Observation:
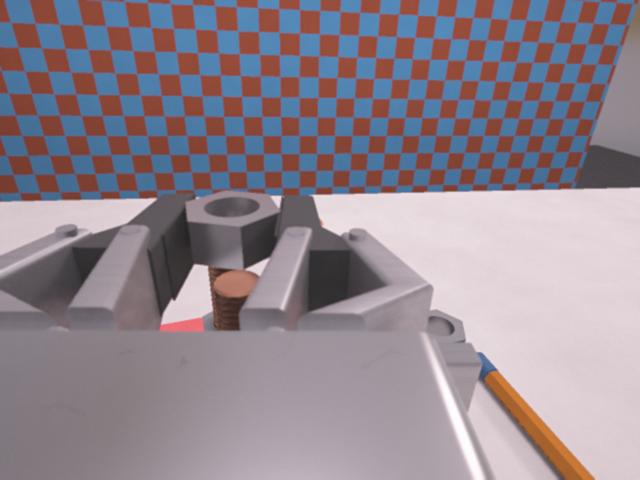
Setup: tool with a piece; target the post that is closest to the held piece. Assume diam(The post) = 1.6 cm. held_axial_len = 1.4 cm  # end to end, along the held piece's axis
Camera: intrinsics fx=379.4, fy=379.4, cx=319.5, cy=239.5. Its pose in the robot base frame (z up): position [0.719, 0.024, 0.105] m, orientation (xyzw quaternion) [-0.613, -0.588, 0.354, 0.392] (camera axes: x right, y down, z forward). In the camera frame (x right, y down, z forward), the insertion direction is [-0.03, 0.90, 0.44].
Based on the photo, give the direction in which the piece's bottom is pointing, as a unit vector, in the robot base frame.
[-0.01, 0.00, -1.00]
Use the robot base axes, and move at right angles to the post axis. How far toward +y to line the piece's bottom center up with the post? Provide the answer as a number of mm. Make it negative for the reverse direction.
0
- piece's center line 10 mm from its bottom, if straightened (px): (233, 217)
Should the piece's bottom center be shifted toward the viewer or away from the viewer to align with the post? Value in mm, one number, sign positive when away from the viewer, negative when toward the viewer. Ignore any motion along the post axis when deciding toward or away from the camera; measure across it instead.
0
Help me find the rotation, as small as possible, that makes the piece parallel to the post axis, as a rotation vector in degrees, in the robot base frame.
[0, 0, 0]
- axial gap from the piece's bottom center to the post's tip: 12 mm
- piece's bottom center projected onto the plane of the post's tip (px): (238, 281)
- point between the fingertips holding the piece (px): (240, 223)
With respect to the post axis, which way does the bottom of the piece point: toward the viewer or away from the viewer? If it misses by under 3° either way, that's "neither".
neither
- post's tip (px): (238, 281)
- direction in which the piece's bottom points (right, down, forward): [-0.03, 0.89, 0.45]
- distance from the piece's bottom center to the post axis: 0 mm
